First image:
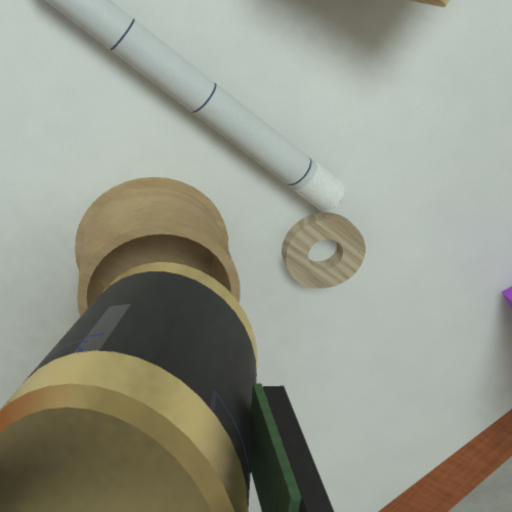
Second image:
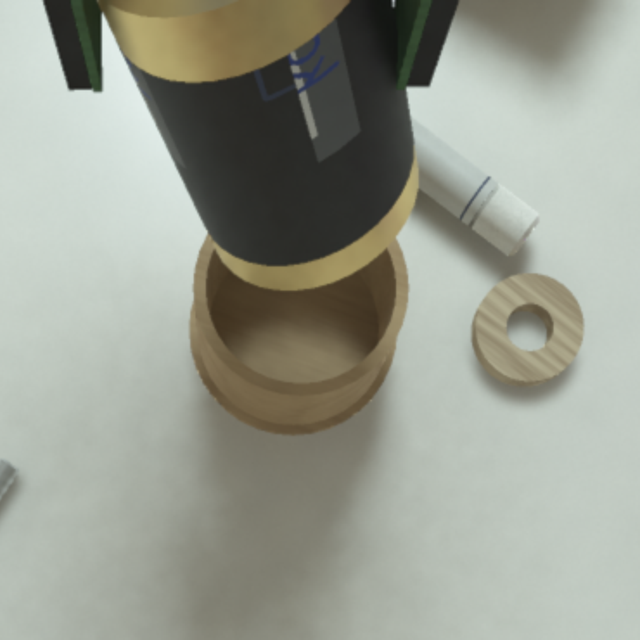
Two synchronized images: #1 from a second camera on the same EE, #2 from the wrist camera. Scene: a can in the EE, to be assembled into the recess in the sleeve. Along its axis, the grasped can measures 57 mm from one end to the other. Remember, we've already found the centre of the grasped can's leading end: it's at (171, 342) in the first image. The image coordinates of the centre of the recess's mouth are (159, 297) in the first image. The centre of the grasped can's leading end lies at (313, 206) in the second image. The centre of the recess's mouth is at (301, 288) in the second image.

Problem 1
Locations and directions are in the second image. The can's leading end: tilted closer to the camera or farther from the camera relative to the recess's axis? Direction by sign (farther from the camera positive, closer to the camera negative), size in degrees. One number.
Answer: -13
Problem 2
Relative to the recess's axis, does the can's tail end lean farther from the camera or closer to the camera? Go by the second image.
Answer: Farther
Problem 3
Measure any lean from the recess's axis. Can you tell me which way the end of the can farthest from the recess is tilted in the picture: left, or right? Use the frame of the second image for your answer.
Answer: Left
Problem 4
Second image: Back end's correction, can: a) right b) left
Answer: a
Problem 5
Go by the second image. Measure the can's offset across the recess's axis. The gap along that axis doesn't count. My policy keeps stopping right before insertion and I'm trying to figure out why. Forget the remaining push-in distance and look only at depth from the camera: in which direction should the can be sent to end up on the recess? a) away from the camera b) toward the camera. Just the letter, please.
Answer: b
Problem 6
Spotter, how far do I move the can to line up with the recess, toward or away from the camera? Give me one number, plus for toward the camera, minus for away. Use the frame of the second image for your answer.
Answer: +5 mm
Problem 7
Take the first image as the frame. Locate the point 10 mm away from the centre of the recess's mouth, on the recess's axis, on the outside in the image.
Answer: (162, 322)
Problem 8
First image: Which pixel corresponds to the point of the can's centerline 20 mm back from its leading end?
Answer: (152, 388)
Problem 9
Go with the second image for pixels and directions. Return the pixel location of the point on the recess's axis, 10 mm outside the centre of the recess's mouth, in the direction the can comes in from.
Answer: (304, 267)
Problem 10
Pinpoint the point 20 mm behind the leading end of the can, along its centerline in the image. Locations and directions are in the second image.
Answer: (285, 117)
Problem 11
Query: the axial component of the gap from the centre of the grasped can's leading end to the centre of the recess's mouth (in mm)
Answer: 23
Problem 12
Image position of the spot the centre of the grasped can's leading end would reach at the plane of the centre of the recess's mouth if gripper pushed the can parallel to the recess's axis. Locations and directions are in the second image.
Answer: (303, 262)
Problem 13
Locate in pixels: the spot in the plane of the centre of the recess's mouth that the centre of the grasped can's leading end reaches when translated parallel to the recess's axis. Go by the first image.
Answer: (161, 280)
